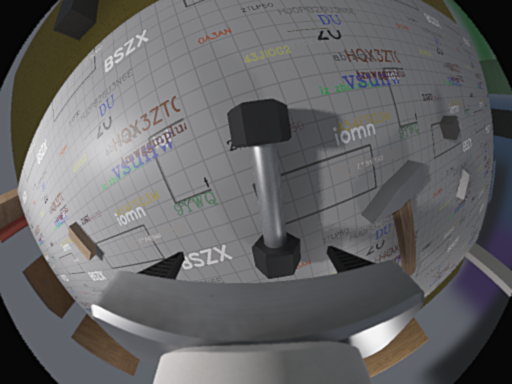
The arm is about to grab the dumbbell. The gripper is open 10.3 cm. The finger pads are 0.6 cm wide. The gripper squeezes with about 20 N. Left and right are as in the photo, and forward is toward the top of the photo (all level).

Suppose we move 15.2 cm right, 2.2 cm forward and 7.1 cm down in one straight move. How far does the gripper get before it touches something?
About 12.7 cm

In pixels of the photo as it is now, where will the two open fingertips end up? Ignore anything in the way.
(343, 193) and (401, 190)

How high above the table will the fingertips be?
1.1 cm

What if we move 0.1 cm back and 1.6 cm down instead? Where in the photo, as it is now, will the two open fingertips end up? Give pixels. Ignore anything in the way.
(190, 243) and (319, 238)

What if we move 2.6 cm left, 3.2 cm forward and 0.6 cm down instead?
(147, 209) and (294, 206)

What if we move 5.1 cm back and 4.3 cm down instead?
(206, 267) and (302, 264)

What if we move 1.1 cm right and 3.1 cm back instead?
(205, 285) and (330, 277)

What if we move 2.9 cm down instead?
(195, 234) and (314, 230)

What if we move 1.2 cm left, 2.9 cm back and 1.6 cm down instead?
(184, 268) and (301, 266)

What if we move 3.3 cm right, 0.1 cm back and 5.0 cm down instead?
(234, 225) and (336, 219)

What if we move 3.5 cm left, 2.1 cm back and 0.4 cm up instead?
(151, 273) and (278, 278)
